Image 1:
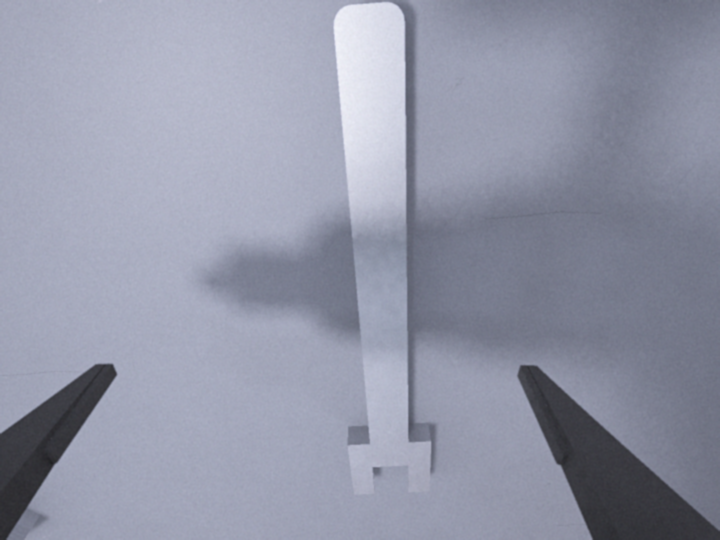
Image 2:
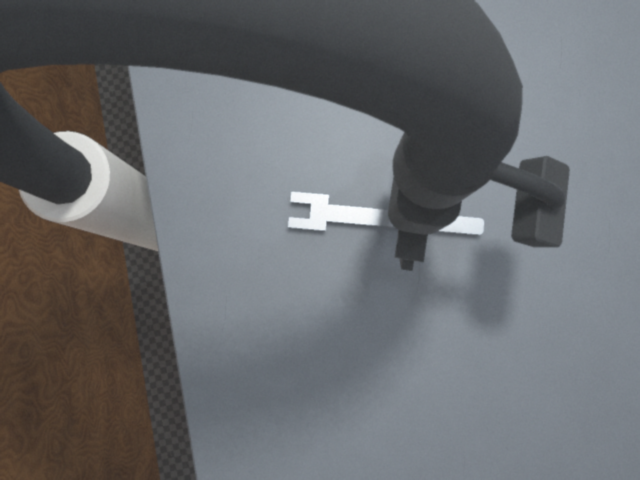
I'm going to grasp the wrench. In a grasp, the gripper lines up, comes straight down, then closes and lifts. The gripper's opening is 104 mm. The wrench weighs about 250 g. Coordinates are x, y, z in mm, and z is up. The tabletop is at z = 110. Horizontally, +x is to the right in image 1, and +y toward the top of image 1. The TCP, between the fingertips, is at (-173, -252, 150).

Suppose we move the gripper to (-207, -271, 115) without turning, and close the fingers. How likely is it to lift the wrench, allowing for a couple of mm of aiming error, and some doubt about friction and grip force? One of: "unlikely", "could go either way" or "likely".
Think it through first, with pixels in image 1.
Open fingertips: (88, 335) and (380, 337)
Their height above the table: 5 mm
Way in: a finger hits the wrench at (382, 340).
Answer: unlikely

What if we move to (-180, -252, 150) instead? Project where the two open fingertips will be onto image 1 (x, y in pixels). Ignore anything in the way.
(87, 368) and (489, 369)
